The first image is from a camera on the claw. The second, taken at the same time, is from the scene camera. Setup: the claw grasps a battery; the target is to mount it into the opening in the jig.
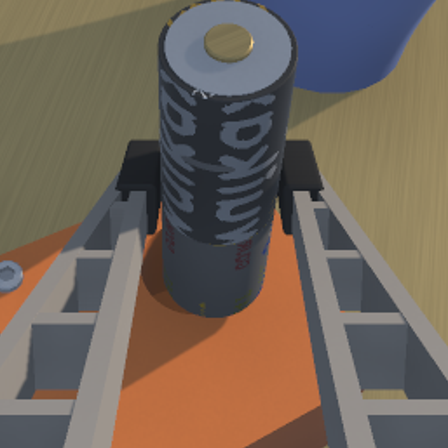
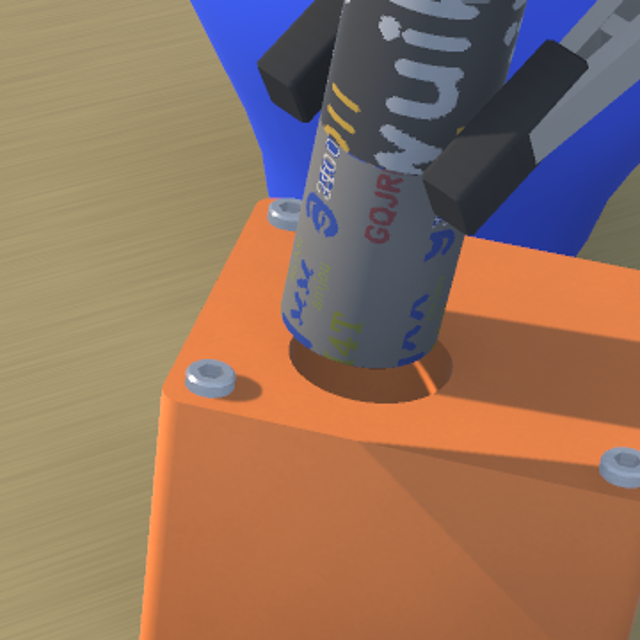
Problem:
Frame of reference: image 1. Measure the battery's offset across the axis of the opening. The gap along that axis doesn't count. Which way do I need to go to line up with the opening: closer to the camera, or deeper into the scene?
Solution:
Deeper into the scene.
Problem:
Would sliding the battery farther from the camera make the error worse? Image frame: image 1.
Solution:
No
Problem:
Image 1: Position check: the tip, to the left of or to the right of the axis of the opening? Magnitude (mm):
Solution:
right, 4.7 mm
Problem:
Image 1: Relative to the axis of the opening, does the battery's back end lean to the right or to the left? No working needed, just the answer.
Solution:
left
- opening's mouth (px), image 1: [191, 266]
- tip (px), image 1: [213, 271]
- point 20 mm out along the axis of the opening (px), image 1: [202, 217]
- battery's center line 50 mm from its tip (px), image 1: [223, 126]
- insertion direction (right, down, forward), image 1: [-0.13, 0.64, 0.75]
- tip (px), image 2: [358, 322]
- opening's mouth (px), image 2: [370, 357]
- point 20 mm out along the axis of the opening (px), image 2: [391, 221]
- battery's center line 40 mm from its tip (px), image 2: [423, 50]
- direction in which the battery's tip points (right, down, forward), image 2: [-0.14, 0.72, 0.68]
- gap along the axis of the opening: 2.4 mm
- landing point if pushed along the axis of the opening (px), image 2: [356, 337]
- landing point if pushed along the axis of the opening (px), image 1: [212, 276]
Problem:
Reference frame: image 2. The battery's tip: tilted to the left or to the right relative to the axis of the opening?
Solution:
left
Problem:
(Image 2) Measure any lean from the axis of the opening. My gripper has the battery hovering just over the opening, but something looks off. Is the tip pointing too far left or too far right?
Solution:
Too far left.
